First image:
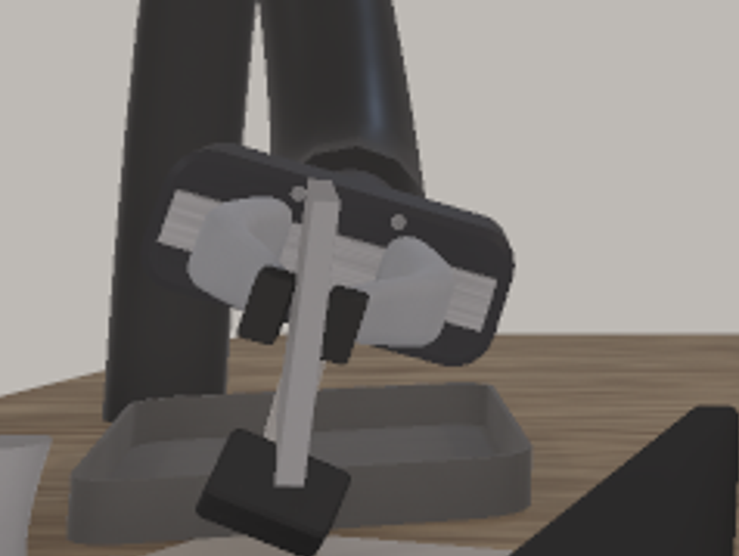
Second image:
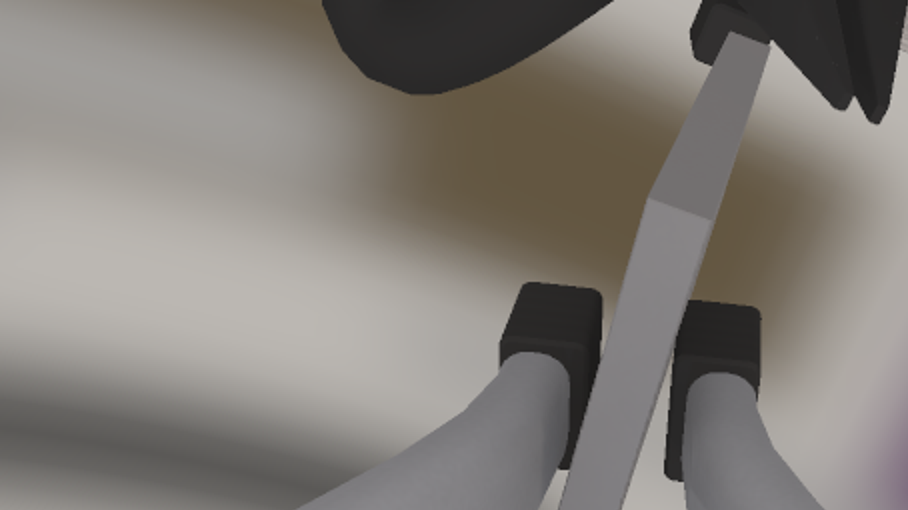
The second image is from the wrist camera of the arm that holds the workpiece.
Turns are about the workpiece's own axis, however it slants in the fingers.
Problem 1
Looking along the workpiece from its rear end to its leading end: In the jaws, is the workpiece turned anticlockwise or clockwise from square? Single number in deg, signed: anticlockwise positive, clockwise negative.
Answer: -11.9
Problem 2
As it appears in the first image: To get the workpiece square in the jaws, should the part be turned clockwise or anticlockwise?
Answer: Clockwise
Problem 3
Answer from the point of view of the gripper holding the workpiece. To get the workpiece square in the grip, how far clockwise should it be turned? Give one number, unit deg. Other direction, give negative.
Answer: -11.9
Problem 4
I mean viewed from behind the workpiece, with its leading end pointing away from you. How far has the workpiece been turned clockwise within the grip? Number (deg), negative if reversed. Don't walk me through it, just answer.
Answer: 11.9
